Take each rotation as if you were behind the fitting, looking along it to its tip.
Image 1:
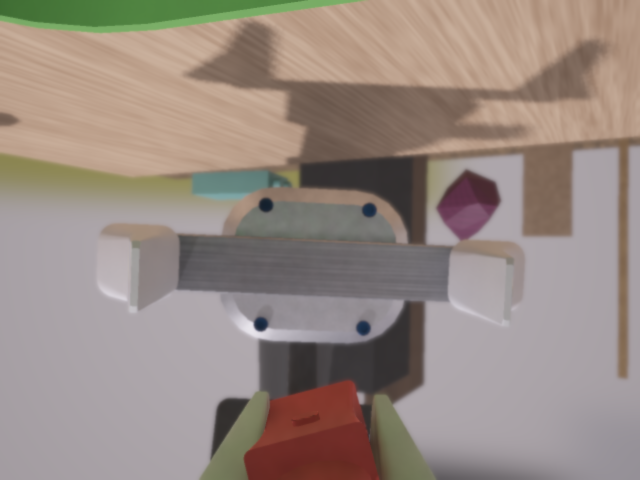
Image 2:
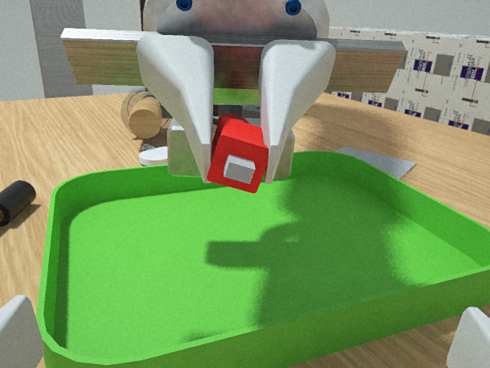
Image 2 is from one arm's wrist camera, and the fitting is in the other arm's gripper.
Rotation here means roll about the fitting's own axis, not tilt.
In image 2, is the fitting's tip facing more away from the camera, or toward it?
Toward
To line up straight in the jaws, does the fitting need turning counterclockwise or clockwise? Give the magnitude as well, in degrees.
16 deg clockwise
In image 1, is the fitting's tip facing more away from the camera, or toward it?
Away
